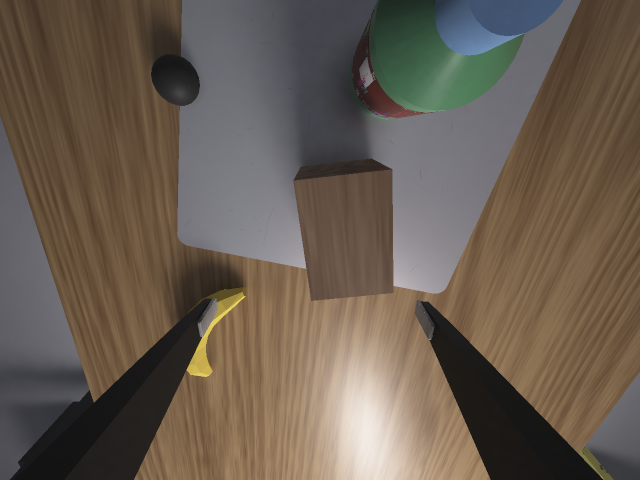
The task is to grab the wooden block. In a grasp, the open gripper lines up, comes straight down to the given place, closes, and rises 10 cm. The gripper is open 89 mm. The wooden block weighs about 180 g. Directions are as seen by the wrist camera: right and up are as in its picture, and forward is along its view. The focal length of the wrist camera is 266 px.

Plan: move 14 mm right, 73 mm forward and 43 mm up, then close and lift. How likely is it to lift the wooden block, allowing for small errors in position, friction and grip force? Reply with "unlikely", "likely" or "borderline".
likely

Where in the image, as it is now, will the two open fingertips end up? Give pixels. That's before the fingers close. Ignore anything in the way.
(275, 220) and (398, 222)
